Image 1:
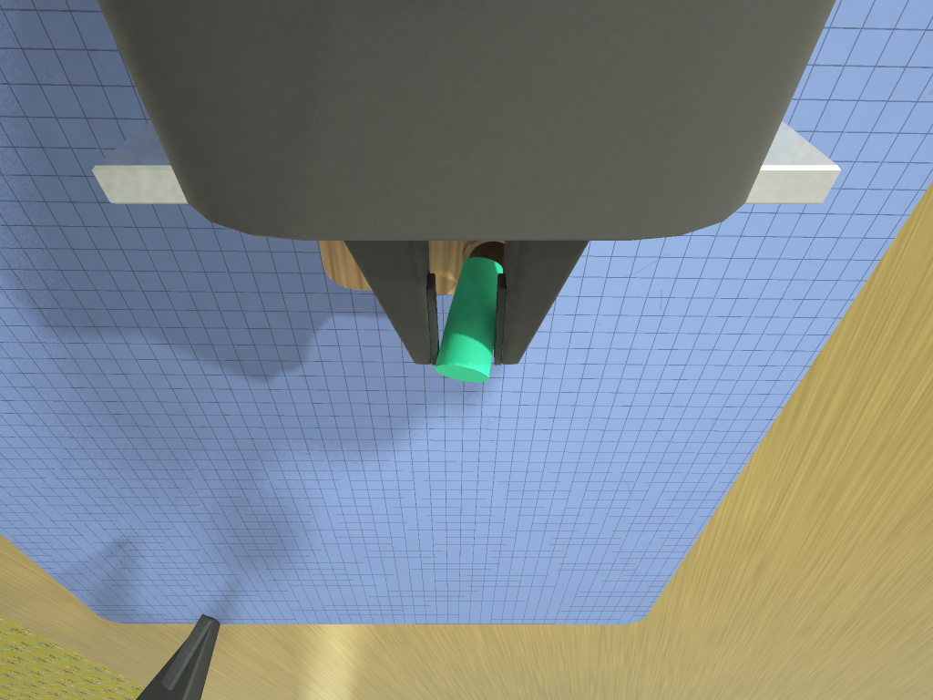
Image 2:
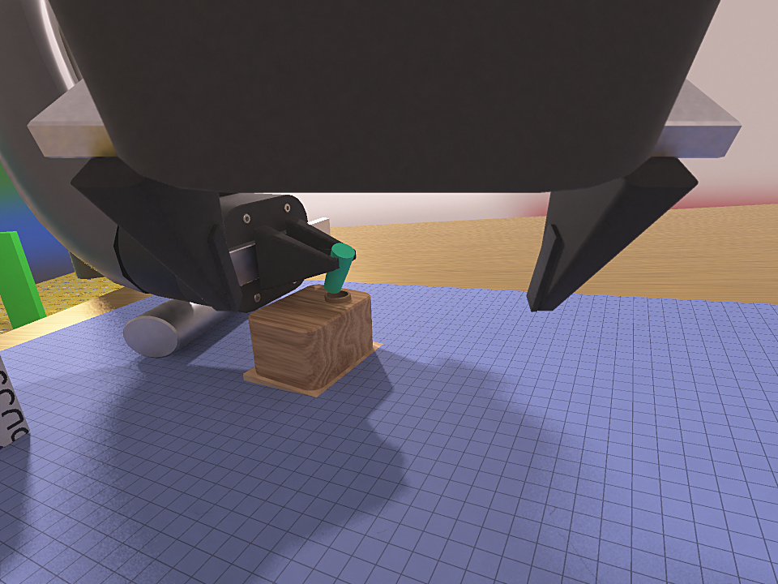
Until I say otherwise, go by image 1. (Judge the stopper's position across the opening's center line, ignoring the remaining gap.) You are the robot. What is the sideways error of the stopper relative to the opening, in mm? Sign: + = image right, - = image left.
-2.3 mm
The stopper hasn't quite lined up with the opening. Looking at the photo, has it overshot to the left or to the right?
It has overshot to the left.
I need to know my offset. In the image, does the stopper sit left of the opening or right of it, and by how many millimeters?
Left of it, 2.3 mm
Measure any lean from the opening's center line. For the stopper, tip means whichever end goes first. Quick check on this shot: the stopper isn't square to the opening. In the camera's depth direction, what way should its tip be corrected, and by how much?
Away from the camera, 26°
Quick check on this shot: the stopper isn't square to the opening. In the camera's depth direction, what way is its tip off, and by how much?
Toward the camera, 26°
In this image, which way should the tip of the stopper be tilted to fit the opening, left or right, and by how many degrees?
Left, 13 degrees
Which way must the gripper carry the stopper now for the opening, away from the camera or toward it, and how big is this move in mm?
Away from the camera, 1.8 mm.
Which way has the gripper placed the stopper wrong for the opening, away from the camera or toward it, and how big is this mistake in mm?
Toward the camera, 1.8 mm.
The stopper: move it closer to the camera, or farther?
Farther
